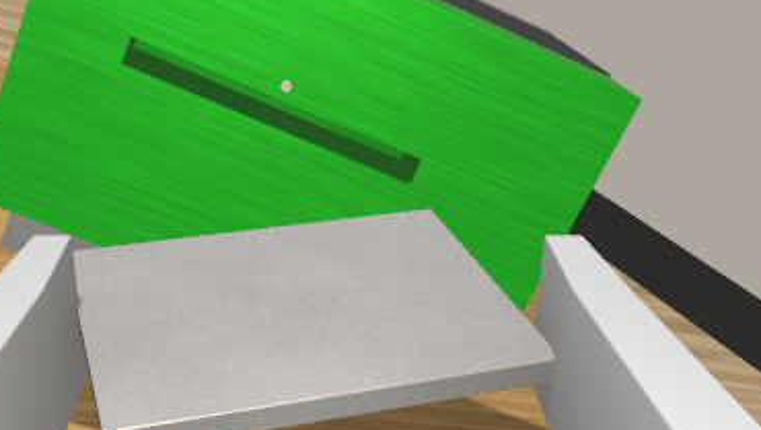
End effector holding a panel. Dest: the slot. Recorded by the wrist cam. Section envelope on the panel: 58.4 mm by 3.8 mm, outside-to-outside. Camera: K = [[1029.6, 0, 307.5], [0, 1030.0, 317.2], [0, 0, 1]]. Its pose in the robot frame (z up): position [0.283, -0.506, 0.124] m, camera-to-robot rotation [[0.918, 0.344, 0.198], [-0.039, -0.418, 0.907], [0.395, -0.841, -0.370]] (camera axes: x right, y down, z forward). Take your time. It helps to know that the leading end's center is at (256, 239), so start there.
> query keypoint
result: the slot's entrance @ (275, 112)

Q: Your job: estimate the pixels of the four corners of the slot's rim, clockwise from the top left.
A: (130, 36), (422, 159), (410, 184), (120, 63)
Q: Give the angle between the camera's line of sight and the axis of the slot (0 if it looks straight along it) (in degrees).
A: 13
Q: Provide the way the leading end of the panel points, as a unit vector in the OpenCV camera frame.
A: [-0.29, -0.52, 0.81]
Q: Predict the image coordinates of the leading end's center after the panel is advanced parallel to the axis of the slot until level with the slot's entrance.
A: (261, 163)
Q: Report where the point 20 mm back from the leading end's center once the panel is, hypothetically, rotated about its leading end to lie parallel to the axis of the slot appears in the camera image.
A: (252, 289)
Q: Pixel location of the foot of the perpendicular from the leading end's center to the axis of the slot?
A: (273, 178)
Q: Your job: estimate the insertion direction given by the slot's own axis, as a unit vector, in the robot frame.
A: [0.02, 1.00, 0.00]
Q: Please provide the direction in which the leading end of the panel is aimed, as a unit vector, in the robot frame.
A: [-0.28, 0.96, 0.02]
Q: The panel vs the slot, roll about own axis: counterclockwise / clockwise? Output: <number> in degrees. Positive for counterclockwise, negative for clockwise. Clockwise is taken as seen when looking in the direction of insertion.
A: 23
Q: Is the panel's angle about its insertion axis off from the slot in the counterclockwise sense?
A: Yes.
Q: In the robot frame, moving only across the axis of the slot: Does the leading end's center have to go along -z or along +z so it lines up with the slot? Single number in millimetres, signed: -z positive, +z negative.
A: -10.3
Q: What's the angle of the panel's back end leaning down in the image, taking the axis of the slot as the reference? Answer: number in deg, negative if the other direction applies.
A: 8
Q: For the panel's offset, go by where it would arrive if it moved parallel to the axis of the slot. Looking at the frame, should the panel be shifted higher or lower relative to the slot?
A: Higher
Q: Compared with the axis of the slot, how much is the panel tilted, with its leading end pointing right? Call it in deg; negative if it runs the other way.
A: -15
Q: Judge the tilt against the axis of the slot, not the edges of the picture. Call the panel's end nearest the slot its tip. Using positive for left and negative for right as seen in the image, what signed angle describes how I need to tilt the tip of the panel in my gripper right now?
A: -15°
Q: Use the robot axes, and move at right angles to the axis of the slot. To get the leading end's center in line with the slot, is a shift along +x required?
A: no
